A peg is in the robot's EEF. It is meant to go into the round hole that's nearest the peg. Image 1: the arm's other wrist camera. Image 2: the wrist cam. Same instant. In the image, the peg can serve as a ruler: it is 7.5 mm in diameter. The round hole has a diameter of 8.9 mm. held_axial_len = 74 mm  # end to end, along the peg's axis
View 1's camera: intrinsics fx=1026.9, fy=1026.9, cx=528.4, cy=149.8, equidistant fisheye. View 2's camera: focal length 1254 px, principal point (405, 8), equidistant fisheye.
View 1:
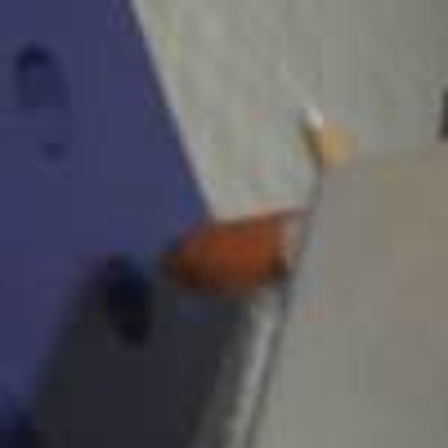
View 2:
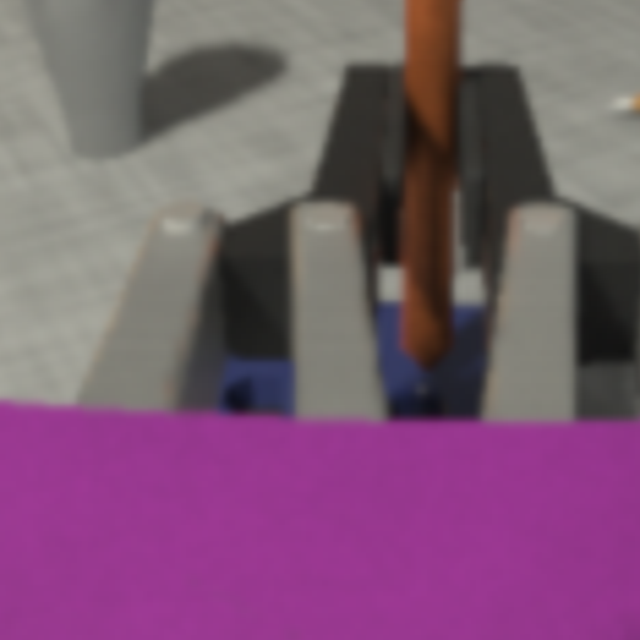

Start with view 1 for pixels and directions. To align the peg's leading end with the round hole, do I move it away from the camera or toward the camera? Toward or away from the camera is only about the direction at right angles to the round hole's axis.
toward

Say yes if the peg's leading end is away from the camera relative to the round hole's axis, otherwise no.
yes

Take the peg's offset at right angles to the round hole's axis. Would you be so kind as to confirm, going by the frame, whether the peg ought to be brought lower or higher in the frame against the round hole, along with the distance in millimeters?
Lower, 2.6 mm

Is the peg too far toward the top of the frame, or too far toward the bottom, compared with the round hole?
Too far toward the top

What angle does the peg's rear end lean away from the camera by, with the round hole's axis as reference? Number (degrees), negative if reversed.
1

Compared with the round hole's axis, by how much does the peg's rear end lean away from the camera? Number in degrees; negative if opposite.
1
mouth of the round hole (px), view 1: (129, 297)
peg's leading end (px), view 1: (166, 266)
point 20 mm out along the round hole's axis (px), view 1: (305, 266)
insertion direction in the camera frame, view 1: [-0.98, 0.20, 0.08]
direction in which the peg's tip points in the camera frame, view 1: [-0.98, 0.18, 0.07]
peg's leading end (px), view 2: (427, 368)
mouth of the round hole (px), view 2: (413, 407)
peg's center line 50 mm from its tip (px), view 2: (433, 64)
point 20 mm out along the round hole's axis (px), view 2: (412, 295)
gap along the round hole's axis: 1.5 mm
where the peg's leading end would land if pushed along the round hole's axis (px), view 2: (427, 375)
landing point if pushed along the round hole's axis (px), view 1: (155, 268)

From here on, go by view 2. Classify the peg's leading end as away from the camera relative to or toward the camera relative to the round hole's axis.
away

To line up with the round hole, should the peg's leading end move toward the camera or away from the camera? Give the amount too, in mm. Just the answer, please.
toward, 7.6 mm
